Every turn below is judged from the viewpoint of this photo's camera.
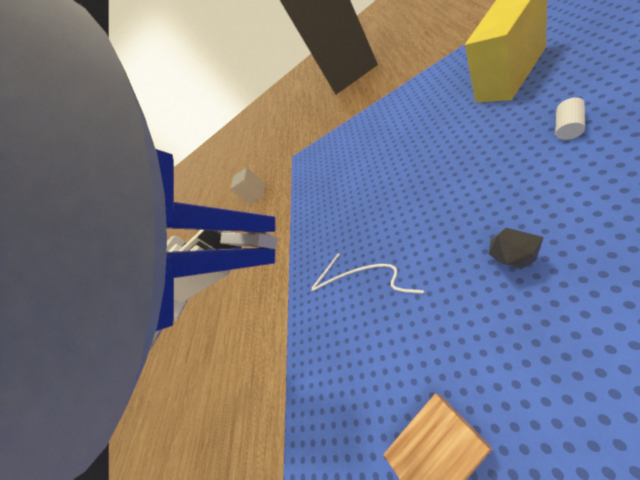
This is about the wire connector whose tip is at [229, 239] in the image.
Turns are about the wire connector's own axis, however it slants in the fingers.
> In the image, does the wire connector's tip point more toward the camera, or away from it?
away
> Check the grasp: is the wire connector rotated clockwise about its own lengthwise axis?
yes
